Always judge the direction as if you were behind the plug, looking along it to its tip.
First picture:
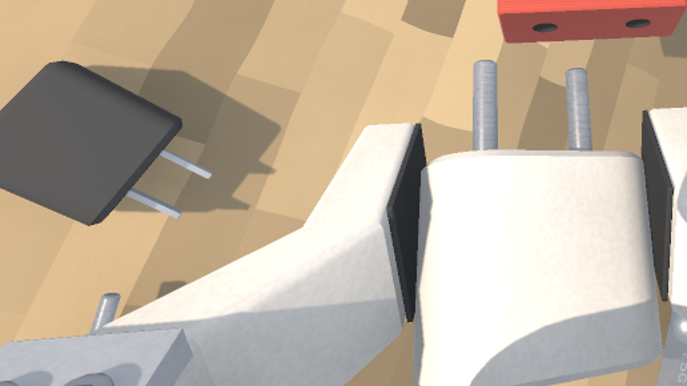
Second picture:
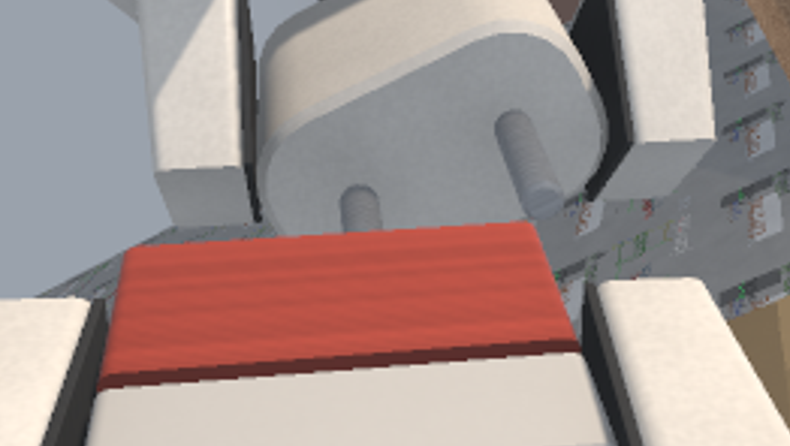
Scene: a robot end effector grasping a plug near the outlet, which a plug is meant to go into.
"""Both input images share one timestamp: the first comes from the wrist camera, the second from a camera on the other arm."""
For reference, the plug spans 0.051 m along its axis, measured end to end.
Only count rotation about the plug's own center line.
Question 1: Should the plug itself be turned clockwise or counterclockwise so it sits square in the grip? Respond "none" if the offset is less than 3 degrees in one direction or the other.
Counterclockwise

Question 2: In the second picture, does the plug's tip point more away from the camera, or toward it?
Toward
